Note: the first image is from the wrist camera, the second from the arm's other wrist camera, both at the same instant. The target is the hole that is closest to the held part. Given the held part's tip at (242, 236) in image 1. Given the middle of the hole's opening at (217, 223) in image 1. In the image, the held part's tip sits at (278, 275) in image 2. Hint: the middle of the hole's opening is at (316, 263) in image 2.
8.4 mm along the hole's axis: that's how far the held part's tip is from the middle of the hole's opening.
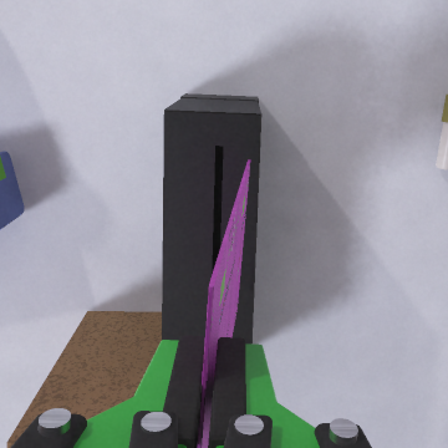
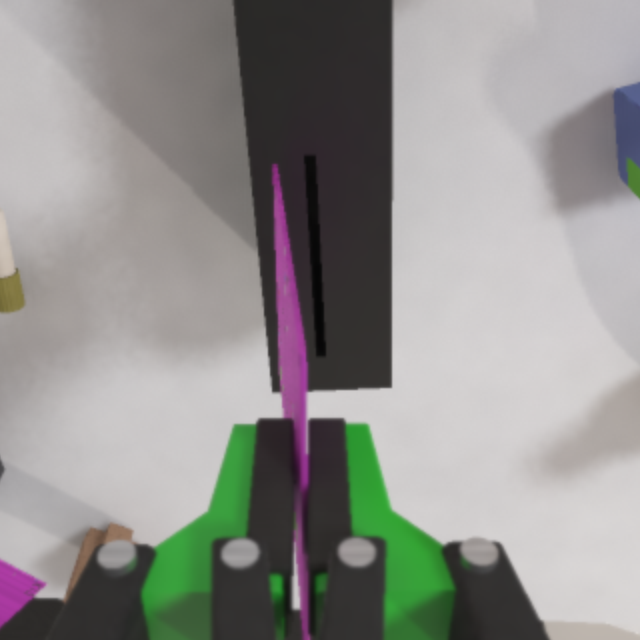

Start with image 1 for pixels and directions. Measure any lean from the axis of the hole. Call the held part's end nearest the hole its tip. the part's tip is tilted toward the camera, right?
yes
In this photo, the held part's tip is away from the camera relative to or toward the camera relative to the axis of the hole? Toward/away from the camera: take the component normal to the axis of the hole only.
away
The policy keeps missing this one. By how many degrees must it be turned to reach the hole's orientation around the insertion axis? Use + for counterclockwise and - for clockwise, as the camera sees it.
3°
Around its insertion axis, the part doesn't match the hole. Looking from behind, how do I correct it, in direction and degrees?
Counter-clockwise by 3°
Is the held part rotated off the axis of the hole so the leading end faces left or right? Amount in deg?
right, 5 degrees
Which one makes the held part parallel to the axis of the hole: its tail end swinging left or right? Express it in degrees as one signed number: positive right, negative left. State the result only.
5
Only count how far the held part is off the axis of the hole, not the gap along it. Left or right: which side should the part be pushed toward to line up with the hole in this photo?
left
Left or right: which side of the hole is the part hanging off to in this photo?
right
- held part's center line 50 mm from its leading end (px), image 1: (225, 314)
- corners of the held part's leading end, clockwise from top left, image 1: (247, 163), (250, 164), (237, 303), (235, 303)
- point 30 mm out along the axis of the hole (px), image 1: (212, 254)
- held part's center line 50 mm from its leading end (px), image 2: (290, 385)
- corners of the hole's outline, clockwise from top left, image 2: (303, 155), (315, 154), (326, 356), (316, 357)
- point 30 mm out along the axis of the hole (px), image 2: (317, 326)
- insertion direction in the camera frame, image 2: [-0.02, -0.54, 0.84]
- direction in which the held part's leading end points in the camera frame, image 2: [-0.10, -0.48, 0.87]
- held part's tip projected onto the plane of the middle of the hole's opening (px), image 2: (279, 259)
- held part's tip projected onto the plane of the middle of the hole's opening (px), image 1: (242, 228)
